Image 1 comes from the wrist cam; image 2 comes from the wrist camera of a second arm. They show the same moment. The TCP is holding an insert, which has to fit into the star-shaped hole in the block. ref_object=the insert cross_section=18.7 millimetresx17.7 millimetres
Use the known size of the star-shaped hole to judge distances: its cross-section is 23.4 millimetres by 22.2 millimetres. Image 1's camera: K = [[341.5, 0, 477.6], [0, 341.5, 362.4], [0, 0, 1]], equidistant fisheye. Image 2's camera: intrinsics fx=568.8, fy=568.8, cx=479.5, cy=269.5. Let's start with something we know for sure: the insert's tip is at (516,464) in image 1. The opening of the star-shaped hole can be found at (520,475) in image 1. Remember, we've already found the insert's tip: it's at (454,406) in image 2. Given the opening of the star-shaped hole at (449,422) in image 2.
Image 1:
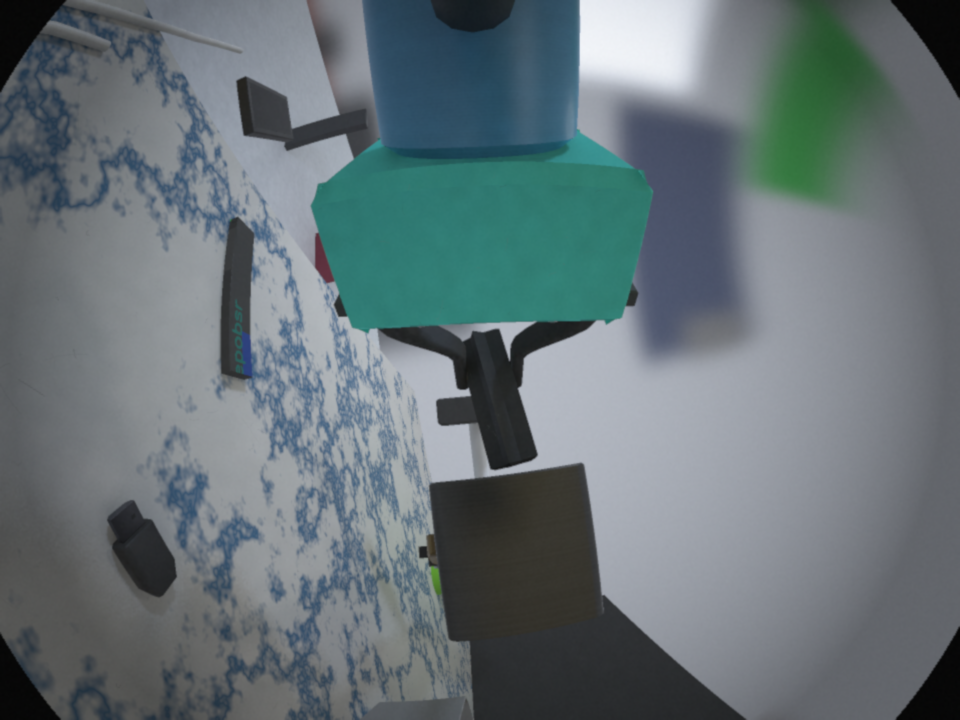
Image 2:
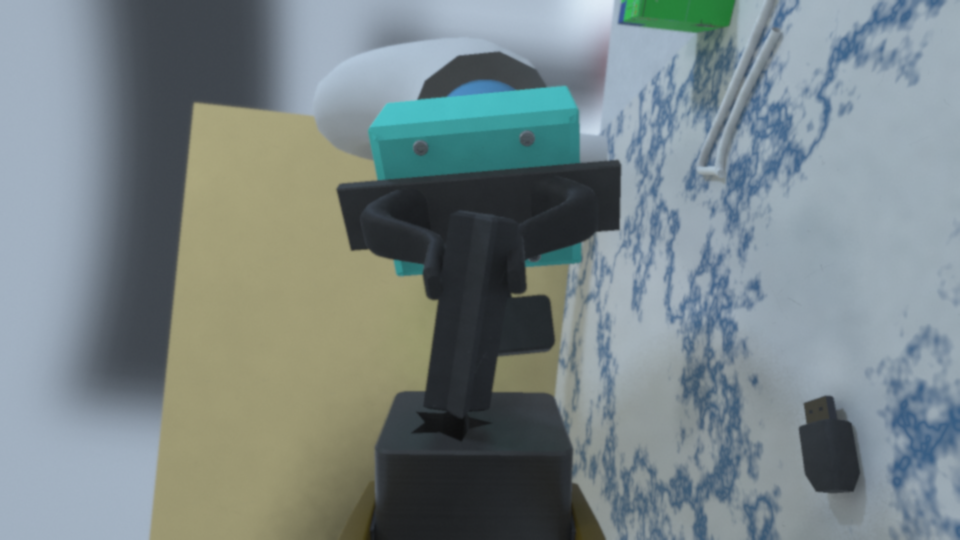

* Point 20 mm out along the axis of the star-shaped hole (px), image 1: (513,423)
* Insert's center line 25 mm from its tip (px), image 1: (498,402)
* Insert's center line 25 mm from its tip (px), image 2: (467,319)
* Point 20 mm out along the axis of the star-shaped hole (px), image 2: (449,352)
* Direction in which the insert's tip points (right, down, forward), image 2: [-0.15, 0.98, 0.15]
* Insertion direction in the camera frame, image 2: [-0.01, 0.99, 0.15]
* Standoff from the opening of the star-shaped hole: 4 mm
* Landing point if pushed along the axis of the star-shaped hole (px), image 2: (454,420)
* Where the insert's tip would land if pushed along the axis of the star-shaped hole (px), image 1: (517,475)
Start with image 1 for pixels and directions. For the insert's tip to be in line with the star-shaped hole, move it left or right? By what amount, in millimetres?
1 mm right
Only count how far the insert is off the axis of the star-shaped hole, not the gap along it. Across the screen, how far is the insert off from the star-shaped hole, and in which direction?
1 mm to the left
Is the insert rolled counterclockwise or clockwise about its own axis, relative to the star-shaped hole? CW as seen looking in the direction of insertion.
Clockwise
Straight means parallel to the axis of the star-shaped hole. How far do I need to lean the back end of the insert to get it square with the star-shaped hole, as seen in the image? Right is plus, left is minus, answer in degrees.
8°
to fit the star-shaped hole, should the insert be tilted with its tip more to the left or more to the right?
left
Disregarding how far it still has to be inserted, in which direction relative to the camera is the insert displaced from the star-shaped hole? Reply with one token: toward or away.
toward
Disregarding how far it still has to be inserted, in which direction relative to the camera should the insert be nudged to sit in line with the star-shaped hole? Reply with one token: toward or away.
away
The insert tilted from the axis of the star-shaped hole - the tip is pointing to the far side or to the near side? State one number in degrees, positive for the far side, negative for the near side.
1
